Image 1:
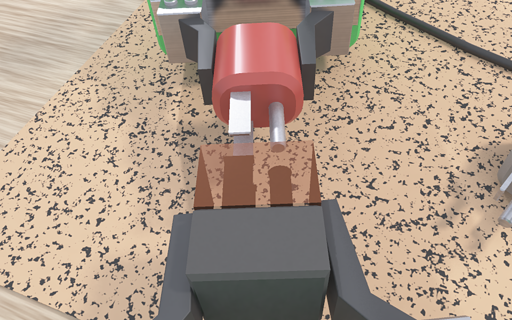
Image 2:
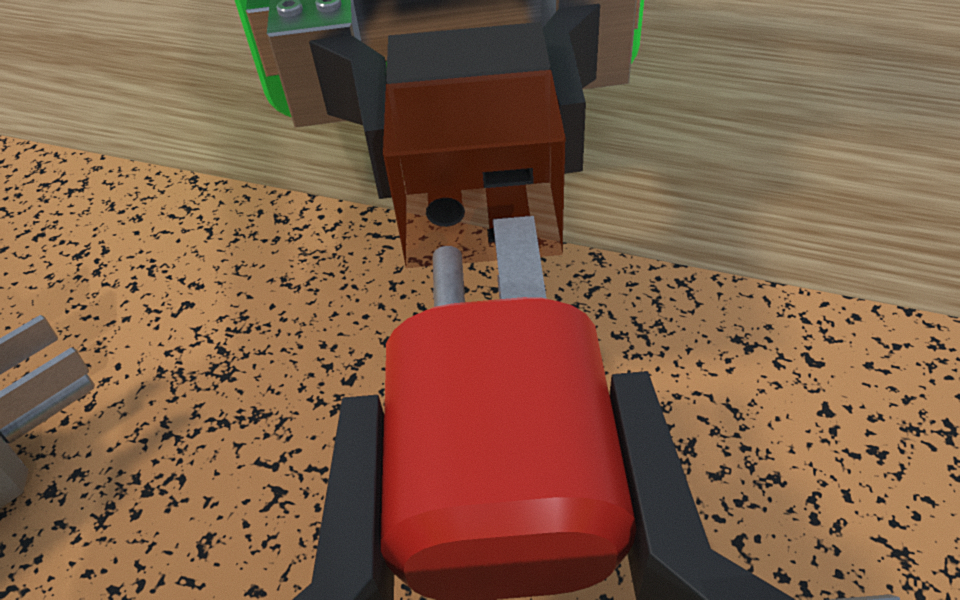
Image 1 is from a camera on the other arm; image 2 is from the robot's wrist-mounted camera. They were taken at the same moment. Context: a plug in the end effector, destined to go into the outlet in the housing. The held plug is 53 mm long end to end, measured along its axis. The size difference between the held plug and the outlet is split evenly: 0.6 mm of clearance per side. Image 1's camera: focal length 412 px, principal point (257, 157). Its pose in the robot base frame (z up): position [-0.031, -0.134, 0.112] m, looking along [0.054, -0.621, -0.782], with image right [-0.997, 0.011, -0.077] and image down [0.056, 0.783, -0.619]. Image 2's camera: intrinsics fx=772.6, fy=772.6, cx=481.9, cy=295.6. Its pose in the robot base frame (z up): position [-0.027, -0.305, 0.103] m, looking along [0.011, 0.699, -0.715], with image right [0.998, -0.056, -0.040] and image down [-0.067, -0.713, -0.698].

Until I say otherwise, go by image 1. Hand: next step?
It's lined up and straight, so push it straight in.

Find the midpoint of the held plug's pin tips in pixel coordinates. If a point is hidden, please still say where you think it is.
(258, 149)

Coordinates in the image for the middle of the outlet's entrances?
(259, 173)

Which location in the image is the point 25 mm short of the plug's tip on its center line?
(257, 94)

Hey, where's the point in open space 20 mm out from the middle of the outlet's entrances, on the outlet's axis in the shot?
(258, 124)

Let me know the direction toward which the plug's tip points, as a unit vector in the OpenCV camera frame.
[0.01, 0.75, -0.66]

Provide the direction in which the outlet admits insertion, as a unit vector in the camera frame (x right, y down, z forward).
[0.01, 0.75, -0.66]

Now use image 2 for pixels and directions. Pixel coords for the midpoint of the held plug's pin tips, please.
(483, 250)

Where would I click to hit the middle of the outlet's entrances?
(479, 209)

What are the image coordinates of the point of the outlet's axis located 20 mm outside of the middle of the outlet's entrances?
(486, 297)

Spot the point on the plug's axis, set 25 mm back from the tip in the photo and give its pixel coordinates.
(494, 376)

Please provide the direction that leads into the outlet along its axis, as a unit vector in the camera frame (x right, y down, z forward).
[-0.06, -0.75, 0.66]

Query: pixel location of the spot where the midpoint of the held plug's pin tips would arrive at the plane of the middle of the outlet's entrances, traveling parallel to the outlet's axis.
(479, 210)

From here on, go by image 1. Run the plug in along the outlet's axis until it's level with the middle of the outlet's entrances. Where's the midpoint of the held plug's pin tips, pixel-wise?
(259, 174)
